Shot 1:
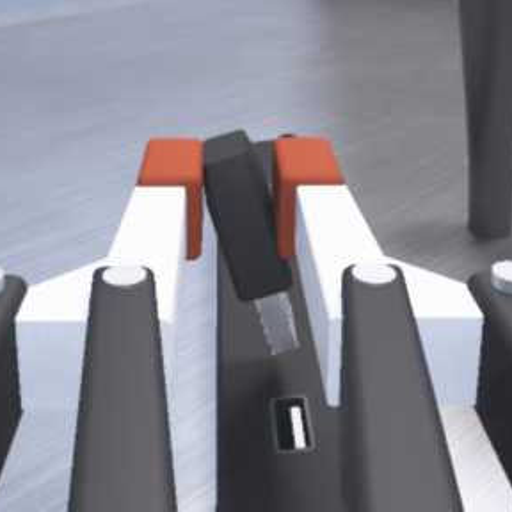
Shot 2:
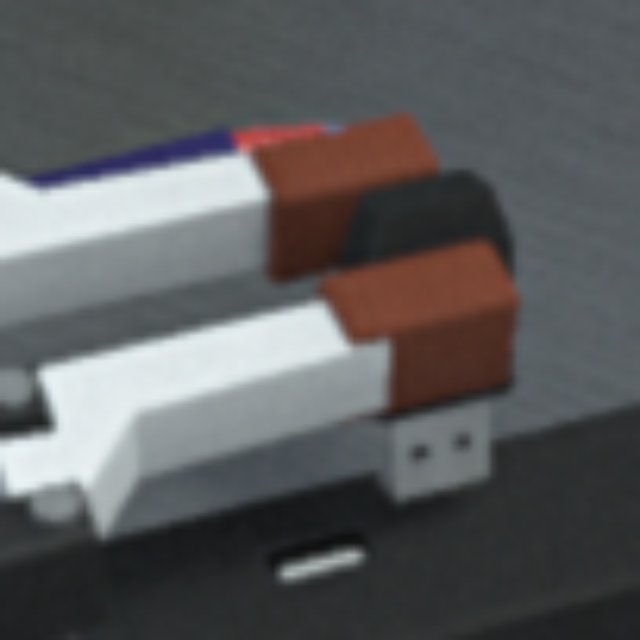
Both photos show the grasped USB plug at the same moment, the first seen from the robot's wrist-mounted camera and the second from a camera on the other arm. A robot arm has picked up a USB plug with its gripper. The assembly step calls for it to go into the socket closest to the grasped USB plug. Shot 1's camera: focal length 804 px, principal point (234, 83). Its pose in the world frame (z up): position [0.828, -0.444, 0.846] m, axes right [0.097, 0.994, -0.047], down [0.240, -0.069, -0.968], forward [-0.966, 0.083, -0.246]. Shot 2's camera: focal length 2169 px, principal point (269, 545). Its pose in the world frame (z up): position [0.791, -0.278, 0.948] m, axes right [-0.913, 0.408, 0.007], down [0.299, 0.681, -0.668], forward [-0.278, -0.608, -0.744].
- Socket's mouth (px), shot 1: (291, 423)
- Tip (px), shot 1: (283, 333)
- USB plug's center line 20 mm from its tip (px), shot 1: (251, 232)
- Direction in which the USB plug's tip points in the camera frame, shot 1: [0.29, 0.93, 0.24]
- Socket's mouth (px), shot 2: (318, 554)
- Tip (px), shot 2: (435, 480)
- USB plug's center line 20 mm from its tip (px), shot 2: (430, 327)
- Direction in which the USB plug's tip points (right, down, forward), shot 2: [0.07, 0.82, 0.57]
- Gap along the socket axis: 7.5 mm
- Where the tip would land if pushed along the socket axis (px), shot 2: (433, 527)
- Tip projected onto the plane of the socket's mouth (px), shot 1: (287, 370)
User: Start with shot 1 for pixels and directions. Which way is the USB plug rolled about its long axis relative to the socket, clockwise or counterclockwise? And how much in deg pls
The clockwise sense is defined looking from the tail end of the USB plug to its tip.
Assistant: 0°
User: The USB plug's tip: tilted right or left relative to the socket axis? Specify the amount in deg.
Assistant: 10° right
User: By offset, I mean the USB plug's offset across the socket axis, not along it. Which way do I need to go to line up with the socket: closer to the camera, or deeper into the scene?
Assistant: Closer to the camera.
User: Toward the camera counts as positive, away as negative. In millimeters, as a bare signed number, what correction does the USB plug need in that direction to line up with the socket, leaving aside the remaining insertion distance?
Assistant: 14.1
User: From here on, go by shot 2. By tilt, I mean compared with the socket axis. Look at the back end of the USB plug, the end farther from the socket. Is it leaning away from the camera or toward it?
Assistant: Away
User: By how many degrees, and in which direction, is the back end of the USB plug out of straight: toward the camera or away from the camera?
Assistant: 9°, away from the camera
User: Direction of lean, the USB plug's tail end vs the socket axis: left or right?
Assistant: Left
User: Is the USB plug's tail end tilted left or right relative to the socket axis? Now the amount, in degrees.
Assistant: 4° left
